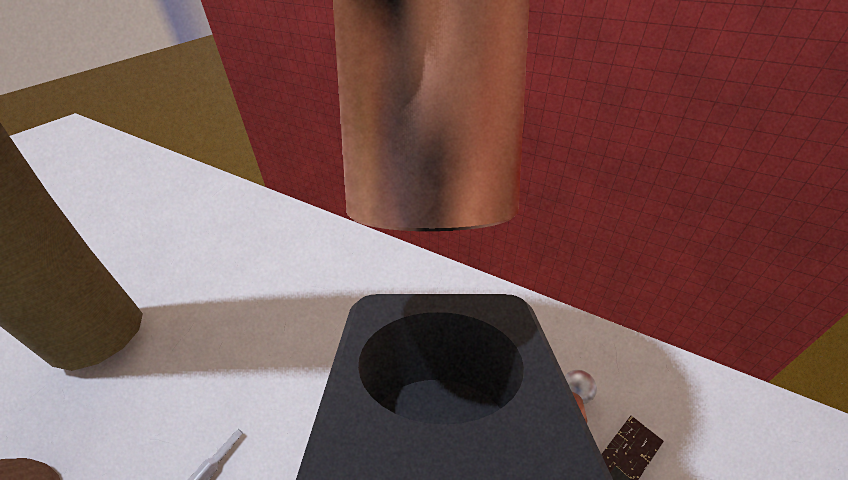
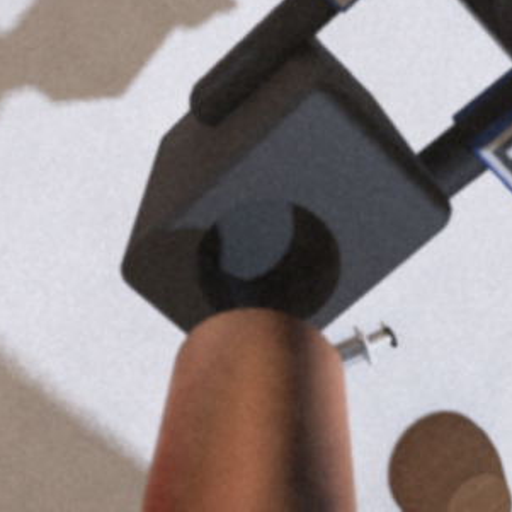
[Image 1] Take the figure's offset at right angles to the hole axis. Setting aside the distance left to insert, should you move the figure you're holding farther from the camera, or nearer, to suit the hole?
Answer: Nearer

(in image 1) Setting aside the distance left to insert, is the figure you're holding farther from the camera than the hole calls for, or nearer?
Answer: Farther

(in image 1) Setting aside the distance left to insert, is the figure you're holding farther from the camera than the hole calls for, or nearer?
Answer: Farther

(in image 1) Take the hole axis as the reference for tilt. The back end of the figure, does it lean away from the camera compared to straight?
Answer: Yes

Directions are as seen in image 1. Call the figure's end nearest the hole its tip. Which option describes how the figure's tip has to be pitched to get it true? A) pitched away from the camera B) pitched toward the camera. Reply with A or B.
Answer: A

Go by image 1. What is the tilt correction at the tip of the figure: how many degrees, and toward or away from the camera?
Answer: 7° away from the camera

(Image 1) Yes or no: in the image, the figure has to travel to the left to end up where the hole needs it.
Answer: No

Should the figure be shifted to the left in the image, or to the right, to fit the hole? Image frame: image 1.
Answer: It should be shifted to the right.
